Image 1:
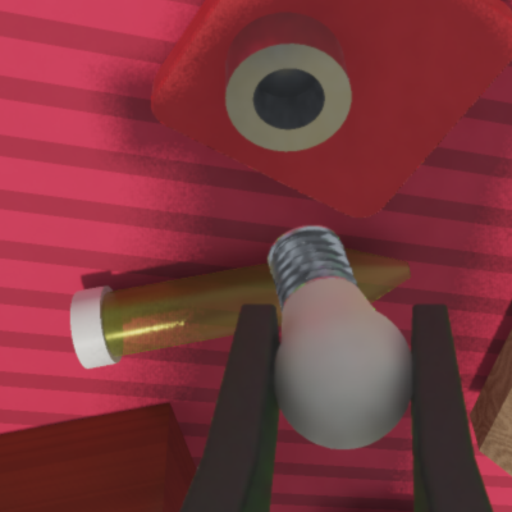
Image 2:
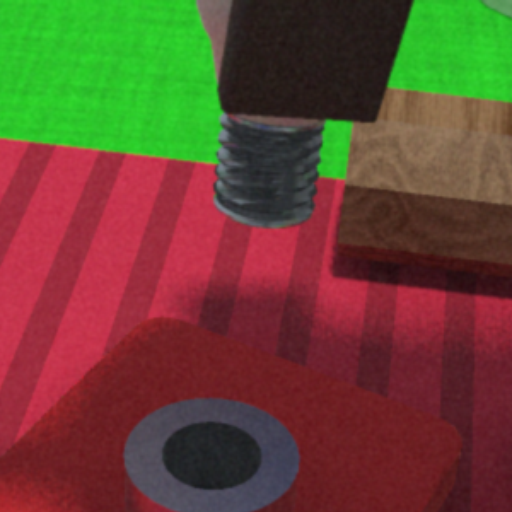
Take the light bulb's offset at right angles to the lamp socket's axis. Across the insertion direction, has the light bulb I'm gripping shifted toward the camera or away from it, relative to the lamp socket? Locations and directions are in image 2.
It has shifted away from the camera.
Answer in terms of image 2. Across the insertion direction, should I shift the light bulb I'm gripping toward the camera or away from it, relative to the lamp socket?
I should shift it toward the camera.
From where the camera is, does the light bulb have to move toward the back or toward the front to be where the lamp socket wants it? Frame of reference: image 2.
front
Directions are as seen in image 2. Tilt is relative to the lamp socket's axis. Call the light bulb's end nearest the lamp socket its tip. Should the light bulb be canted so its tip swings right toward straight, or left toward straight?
Right
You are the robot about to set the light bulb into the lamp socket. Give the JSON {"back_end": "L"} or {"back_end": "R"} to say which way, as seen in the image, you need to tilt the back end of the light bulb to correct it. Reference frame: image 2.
{"back_end": "L"}
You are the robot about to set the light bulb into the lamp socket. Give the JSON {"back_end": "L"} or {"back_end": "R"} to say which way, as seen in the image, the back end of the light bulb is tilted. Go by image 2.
{"back_end": "R"}
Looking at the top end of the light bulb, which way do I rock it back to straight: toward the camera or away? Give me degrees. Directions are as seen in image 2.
Toward the camera, 9°
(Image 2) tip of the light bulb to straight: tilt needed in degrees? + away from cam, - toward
+9°
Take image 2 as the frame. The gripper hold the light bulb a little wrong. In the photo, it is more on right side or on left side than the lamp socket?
Right side
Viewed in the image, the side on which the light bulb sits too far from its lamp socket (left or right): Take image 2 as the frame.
Right
